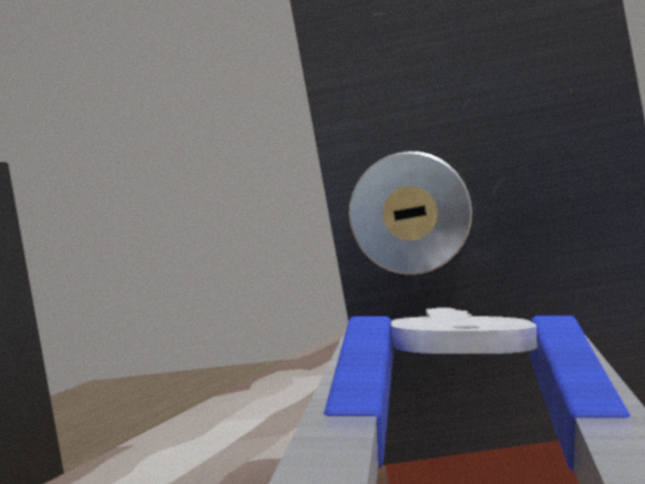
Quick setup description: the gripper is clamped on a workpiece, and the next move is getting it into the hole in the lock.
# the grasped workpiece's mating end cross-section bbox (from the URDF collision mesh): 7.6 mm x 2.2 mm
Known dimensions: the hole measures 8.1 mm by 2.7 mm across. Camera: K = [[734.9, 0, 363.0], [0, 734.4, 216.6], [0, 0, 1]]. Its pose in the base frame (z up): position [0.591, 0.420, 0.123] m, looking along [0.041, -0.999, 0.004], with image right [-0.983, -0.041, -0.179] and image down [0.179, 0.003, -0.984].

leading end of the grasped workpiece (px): [444, 313]
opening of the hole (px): [409, 213]
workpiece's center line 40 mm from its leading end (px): [464, 336]
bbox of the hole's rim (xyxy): [392, 204, 427, 221]
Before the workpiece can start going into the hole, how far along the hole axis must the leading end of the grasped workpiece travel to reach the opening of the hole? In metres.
Hard to tell when looking along the axis: roughly 0.0290 to 0.0480 m. A side view would settle it.
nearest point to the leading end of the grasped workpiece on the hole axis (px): [401, 215]
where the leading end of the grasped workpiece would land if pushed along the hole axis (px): [445, 294]
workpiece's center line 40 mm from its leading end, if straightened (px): [442, 353]
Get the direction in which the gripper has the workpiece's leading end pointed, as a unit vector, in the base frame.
[0.01, -1.00, -0.05]
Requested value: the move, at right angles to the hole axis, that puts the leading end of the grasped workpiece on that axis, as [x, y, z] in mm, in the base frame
[5.0, -0.4, 21.3]
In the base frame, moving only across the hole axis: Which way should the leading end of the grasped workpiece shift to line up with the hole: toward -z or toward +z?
+z
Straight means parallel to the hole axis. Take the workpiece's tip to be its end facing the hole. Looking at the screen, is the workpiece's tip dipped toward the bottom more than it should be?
Yes
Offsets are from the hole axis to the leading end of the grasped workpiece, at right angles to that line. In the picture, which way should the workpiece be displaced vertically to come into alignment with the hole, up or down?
Up
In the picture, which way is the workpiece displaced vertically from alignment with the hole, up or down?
Down
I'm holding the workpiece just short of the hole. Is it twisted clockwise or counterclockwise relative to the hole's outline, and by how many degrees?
Clockwise, 9.6 degrees.
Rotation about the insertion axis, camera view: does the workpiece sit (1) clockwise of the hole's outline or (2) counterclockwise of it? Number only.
1
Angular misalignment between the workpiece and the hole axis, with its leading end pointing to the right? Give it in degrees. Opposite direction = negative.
-4.6
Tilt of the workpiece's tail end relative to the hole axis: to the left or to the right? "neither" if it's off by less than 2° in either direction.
right
